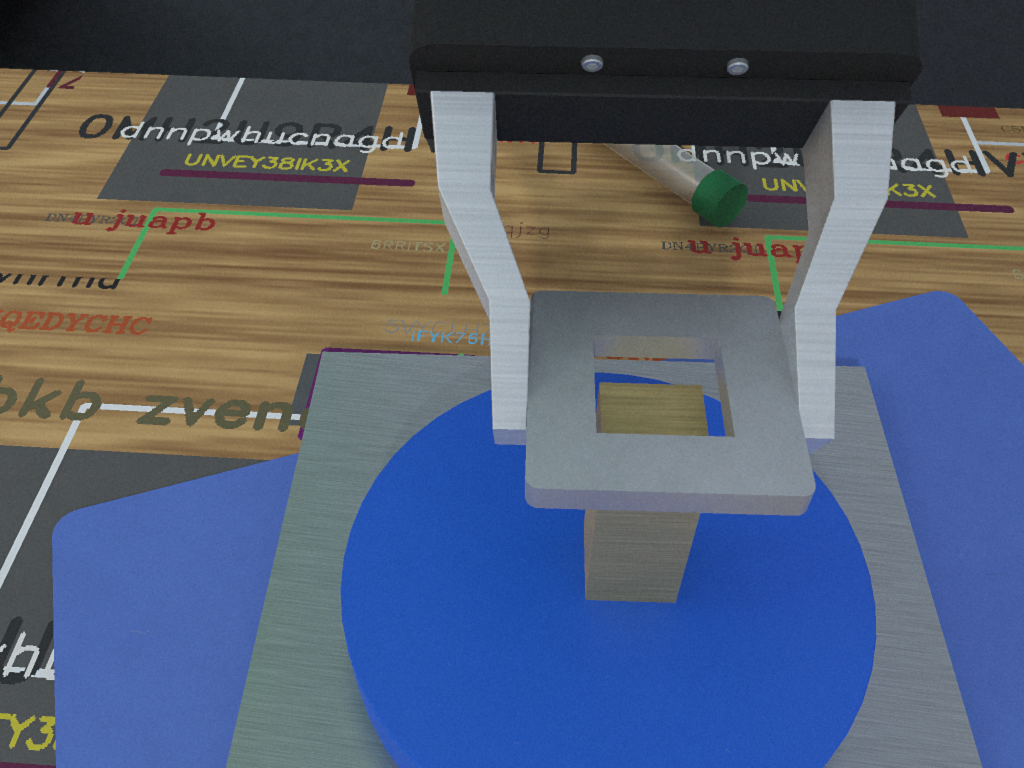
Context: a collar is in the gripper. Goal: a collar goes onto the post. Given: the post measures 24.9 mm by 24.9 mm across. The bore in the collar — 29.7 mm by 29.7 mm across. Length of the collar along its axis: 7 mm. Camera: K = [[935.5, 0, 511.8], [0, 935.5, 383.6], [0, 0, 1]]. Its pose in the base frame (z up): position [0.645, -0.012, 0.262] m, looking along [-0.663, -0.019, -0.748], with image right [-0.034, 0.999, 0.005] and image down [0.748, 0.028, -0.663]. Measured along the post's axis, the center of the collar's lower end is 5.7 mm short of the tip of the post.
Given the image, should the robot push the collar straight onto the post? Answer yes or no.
Yes. It's lined up and straight, so push it straight on.
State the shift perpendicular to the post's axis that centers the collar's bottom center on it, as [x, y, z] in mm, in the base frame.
[0.9, 0.0, 0.0]
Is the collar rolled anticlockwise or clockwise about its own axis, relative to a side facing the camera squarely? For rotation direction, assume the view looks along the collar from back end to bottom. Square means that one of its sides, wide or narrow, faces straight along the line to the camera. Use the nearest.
anticlockwise
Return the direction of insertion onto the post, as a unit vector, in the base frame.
[0.00, 0.00, -1.00]
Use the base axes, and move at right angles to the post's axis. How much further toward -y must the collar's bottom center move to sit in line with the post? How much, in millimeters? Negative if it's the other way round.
0.0
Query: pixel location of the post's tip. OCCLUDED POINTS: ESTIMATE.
[654, 423]
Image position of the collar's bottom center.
[656, 404]
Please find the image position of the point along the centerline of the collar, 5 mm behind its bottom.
[659, 390]
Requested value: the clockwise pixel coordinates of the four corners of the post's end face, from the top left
[599, 382], [701, 385], [712, 467], [602, 464]
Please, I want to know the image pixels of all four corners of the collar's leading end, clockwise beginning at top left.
[530, 311], [767, 317], [809, 516], [524, 508]
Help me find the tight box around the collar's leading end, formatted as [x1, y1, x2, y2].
[524, 311, 809, 516]
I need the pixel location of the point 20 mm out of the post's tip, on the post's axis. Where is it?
[664, 365]
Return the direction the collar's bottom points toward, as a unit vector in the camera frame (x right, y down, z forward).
[0.00, 0.67, 0.75]
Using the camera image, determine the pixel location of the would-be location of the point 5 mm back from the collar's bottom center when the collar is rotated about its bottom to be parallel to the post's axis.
[659, 390]
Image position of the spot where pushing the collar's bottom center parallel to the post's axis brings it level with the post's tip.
[653, 420]
